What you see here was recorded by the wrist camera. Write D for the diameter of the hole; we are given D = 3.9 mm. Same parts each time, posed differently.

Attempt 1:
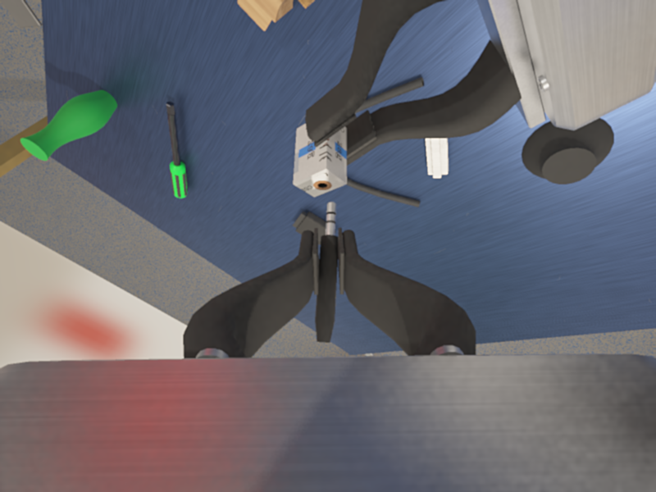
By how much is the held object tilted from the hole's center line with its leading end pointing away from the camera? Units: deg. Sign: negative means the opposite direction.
-4
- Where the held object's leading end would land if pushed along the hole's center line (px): (332, 188)
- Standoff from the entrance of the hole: 6.5 mm

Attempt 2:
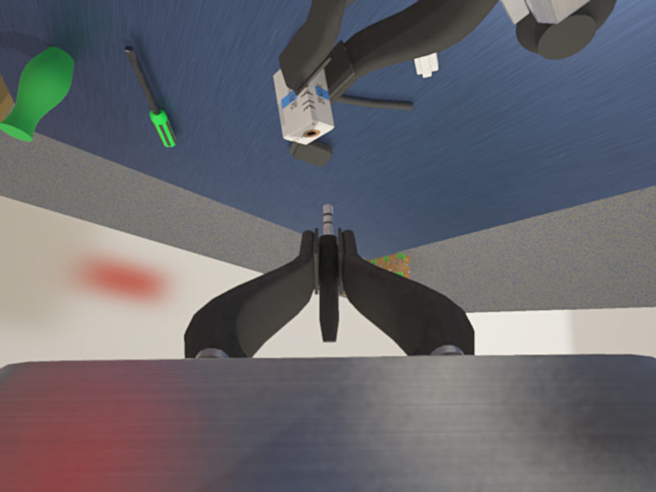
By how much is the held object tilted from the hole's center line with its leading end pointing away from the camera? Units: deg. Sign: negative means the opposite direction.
+19
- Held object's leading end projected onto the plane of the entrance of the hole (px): (315, 133)
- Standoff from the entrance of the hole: 29.5 mm

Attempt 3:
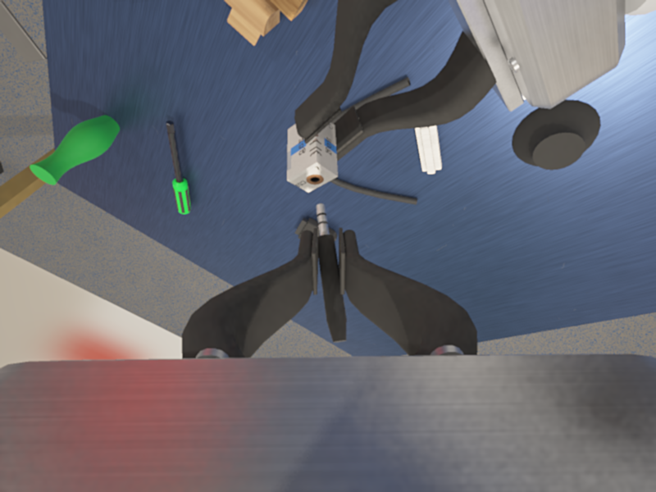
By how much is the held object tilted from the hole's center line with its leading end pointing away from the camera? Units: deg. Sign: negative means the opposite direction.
-1
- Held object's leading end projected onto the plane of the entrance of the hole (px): (319, 178)
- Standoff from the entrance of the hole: 12.1 mm

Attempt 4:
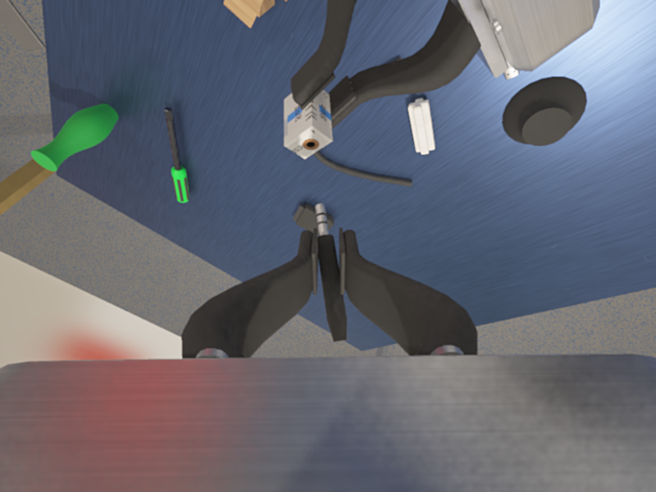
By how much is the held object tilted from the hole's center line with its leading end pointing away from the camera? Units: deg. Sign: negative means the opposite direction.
-1
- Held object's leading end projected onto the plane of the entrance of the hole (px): (316, 144)
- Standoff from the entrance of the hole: 29.6 mm

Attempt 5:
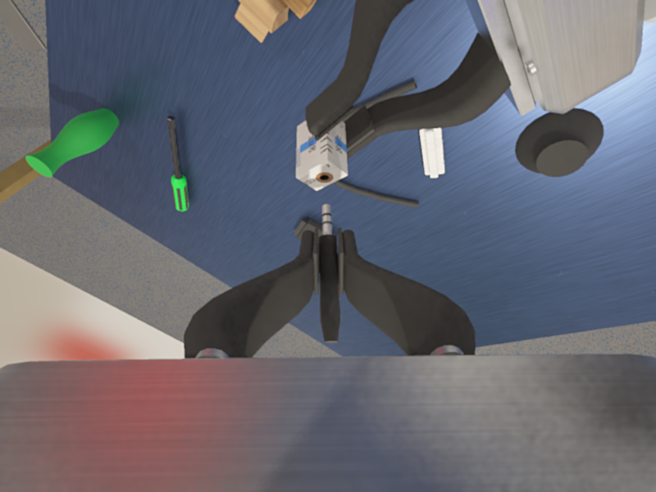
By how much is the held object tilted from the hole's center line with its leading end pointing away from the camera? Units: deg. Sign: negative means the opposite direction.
0
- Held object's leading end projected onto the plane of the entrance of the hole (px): (326, 180)
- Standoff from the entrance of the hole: 11.5 mm

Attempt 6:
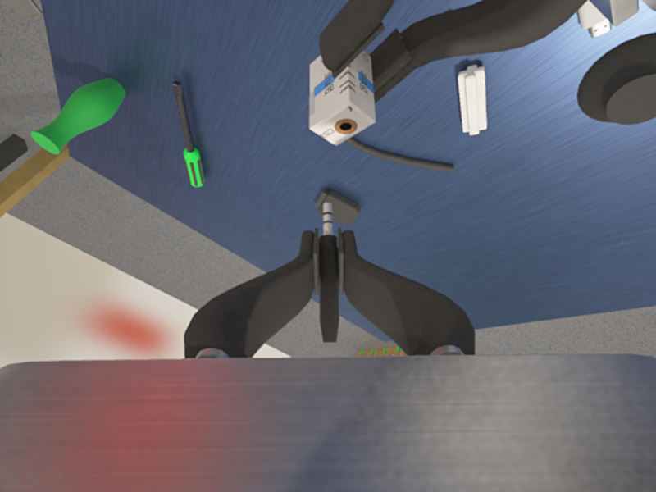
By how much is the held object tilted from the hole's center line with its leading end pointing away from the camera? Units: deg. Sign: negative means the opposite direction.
0
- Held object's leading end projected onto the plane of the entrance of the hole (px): (327, 177)
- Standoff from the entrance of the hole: 11.6 mm

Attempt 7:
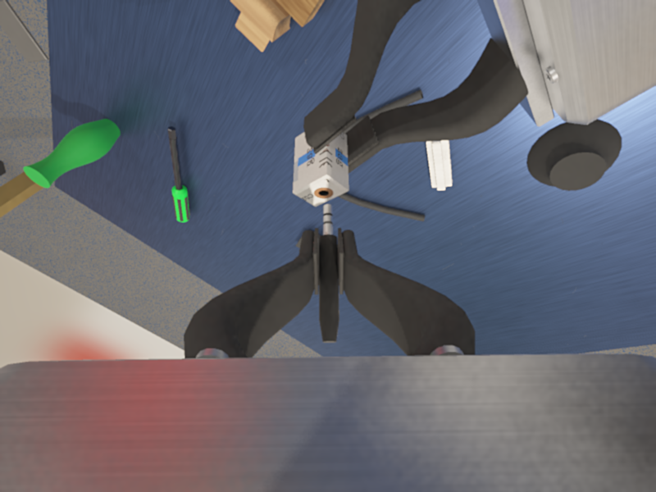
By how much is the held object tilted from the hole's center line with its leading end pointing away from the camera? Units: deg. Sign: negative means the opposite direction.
-2
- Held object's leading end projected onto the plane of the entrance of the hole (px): (327, 205)
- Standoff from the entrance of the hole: 0.2 mm

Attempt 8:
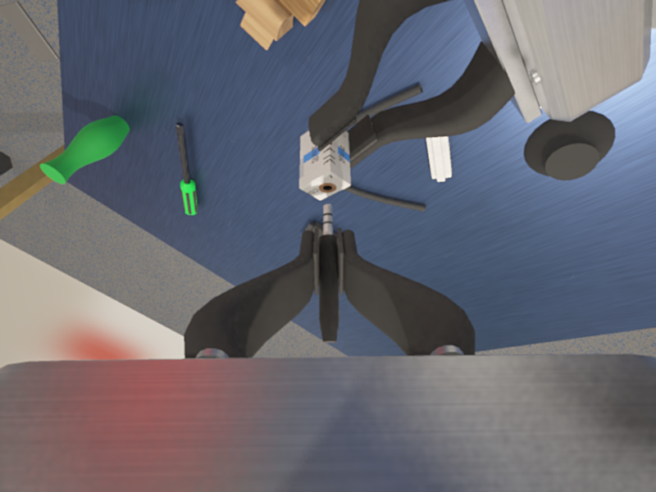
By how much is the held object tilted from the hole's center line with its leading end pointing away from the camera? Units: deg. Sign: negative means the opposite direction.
0
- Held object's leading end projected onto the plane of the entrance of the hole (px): (327, 187)
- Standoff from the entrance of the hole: 8.1 mm
